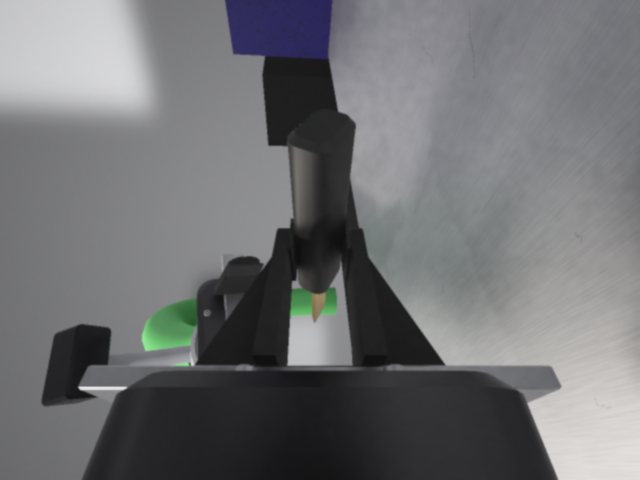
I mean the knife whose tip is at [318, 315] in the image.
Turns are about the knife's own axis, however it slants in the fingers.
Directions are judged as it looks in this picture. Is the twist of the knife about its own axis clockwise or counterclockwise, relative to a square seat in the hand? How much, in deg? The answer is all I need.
clockwise, 28°
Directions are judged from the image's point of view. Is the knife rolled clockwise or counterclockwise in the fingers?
clockwise
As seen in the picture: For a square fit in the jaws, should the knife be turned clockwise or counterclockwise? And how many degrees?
counterclockwise, 28°
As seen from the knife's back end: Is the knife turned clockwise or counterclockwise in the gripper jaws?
clockwise
